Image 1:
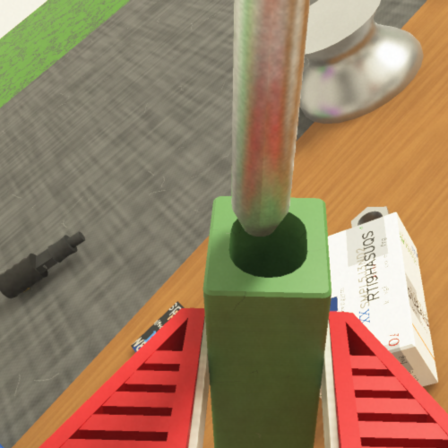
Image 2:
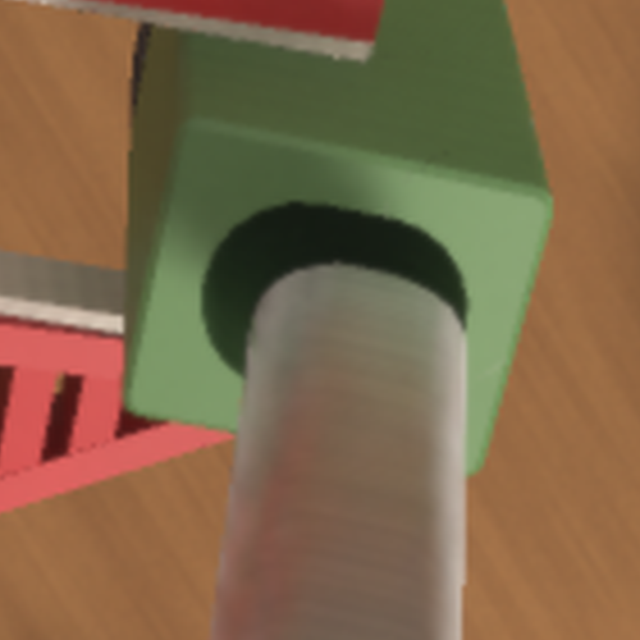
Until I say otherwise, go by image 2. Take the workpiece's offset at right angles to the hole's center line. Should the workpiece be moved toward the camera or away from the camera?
away from the camera
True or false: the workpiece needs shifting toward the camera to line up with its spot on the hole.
False
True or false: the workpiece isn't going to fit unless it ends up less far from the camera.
False
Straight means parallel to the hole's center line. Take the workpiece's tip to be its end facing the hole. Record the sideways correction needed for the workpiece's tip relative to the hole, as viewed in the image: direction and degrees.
Left, 4°
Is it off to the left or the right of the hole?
right
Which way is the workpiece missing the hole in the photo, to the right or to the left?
It's missing it to the right.
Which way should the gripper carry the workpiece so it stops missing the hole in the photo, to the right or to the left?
It should carry it to the left.
